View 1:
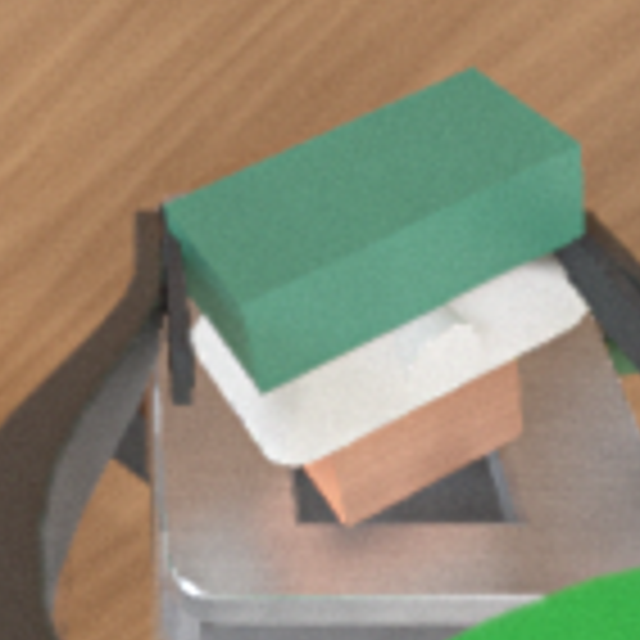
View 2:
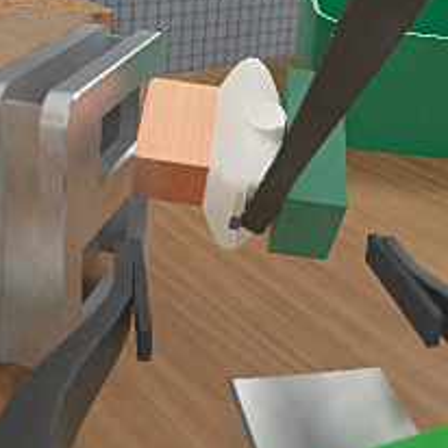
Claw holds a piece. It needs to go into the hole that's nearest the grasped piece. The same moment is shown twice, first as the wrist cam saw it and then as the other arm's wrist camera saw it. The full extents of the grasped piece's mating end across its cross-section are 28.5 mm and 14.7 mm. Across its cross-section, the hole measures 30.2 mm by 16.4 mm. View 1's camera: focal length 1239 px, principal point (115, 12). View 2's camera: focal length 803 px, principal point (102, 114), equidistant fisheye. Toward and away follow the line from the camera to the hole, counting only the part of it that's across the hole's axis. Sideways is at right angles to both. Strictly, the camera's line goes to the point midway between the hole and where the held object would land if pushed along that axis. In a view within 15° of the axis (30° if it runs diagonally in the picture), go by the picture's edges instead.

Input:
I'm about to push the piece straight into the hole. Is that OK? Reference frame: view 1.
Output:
Not yet. Swing the piece's tail end 13° right, pivoting on its tip. Twist it 23° clockwise, as seen from its tail end. Then push it straight in.

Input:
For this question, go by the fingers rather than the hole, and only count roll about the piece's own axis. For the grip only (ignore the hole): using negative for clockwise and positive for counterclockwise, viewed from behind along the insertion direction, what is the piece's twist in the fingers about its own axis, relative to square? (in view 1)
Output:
23°
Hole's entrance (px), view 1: (399, 466)
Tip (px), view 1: (405, 445)
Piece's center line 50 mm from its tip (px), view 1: (367, 175)
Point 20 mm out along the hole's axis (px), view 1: (419, 376)
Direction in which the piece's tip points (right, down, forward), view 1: [0.21, 0.84, 0.51]
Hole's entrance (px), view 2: (123, 131)
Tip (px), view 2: (140, 135)
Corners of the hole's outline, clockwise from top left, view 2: (102, 120), (143, 84), (140, 141), (100, 183)
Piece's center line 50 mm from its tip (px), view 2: (335, 164)
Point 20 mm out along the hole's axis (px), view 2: (199, 144)
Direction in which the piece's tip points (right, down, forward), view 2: [-0.98, -0.15, 0.11]
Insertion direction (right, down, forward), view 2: [-0.93, -0.16, 0.33]
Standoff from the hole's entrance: 4.8 mm
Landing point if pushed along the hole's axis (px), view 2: (122, 132)
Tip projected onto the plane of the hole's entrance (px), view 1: (400, 465)
